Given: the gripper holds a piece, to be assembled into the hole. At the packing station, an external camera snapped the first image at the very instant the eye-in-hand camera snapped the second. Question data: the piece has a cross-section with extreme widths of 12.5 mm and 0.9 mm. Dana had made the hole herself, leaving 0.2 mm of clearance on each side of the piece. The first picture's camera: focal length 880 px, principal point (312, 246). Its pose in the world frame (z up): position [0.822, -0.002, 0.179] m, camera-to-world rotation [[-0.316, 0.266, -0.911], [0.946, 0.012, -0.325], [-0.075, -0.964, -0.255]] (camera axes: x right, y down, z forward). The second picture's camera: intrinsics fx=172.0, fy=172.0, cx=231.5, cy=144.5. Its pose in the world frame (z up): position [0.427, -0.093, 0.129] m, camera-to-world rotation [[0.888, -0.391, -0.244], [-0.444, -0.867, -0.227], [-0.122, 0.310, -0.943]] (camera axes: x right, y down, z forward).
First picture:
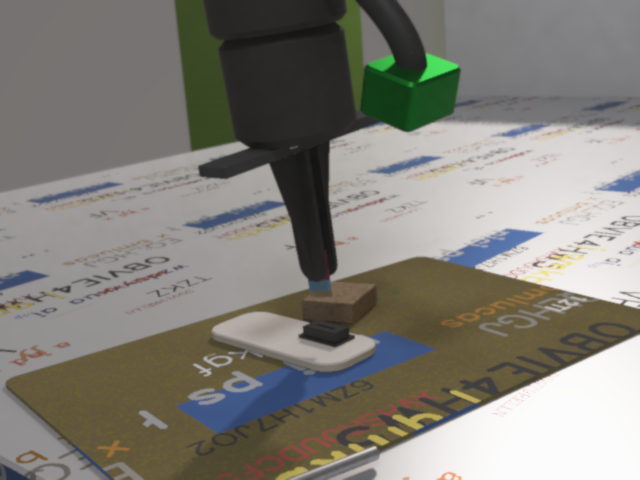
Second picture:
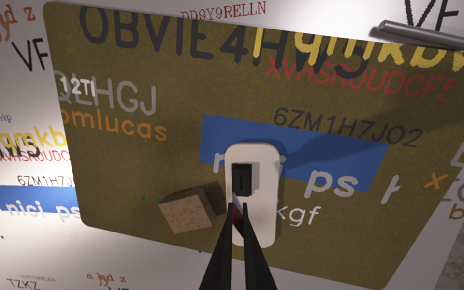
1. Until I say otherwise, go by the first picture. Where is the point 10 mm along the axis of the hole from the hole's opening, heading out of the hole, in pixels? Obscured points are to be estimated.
(324, 309)
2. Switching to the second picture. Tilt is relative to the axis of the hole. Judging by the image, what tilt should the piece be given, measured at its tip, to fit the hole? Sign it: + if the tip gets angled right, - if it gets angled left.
5°
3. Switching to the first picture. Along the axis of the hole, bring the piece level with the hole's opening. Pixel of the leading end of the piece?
(323, 325)
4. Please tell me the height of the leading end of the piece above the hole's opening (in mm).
16.3 mm
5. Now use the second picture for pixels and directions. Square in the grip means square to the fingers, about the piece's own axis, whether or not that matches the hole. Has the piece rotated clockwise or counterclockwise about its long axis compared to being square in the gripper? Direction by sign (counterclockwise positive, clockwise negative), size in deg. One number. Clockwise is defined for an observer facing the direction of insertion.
29
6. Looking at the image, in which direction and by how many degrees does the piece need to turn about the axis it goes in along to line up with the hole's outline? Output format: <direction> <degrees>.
clockwise 28
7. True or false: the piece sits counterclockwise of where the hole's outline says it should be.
True.
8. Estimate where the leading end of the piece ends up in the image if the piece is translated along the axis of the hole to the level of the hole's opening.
(239, 186)
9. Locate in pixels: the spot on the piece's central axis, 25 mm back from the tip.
(237, 227)
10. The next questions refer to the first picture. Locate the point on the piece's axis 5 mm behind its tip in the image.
(320, 288)
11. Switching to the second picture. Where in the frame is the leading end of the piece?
(237, 199)
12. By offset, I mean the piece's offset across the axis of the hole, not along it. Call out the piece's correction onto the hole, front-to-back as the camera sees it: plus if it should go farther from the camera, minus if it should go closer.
-2.8 mm
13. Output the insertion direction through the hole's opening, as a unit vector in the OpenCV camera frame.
[0.12, -0.31, 0.94]
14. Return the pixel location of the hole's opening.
(241, 183)
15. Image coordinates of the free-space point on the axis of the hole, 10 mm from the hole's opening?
(240, 190)
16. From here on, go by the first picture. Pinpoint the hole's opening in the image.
(325, 326)
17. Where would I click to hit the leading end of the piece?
(321, 297)
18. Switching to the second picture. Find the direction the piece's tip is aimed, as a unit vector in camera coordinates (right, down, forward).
[0.04, -0.32, 0.95]
